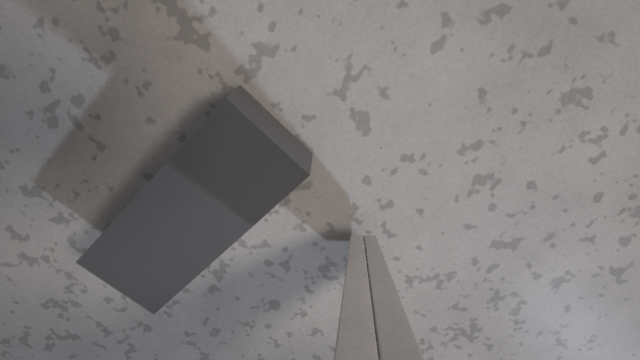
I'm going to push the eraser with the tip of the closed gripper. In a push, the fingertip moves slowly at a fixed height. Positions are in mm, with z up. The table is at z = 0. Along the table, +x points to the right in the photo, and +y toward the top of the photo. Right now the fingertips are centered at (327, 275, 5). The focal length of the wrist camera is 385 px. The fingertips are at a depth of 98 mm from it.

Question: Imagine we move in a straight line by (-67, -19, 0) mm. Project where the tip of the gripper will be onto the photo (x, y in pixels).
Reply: (119, 303)

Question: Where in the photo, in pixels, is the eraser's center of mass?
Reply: (193, 208)

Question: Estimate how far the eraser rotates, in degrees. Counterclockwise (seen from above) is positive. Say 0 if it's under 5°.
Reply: -12
